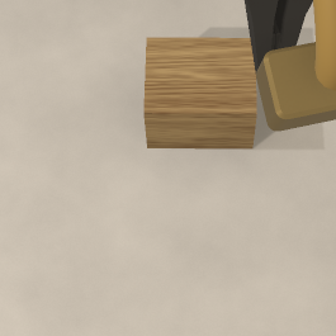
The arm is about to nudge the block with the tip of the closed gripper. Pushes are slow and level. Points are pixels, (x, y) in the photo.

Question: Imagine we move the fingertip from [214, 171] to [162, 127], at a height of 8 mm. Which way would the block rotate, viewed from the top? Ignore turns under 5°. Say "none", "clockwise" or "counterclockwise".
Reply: clockwise
